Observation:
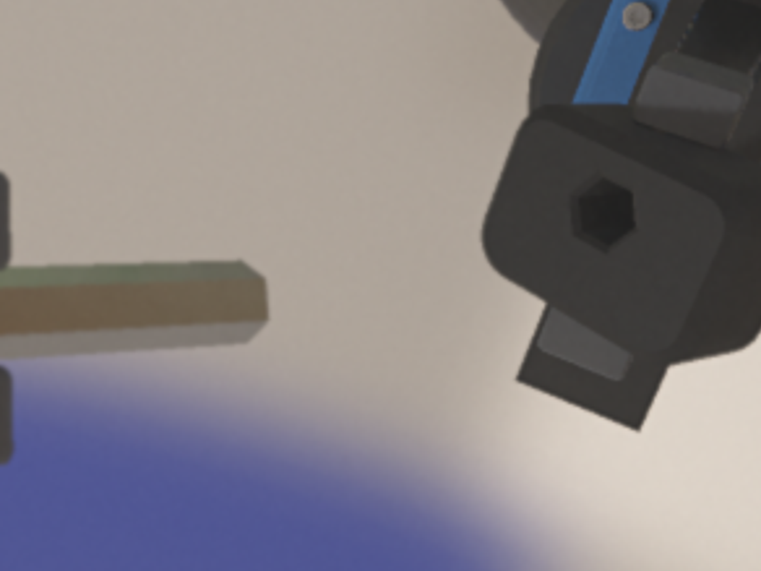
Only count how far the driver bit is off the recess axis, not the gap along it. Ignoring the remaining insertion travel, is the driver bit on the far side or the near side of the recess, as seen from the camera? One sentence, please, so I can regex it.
It is on the near side.
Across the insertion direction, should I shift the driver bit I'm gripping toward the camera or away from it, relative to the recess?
I should shift it away from the camera.
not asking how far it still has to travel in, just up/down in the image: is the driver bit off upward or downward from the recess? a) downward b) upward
a
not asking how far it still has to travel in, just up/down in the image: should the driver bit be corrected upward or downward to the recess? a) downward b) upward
b
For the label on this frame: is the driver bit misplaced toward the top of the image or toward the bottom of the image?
Bottom
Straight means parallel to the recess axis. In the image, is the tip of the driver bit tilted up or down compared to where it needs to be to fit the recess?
down
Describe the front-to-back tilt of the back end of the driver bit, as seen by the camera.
Leaning away from the camera
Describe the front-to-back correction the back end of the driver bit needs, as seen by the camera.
Leaning toward the camera
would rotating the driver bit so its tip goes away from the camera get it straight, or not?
yes
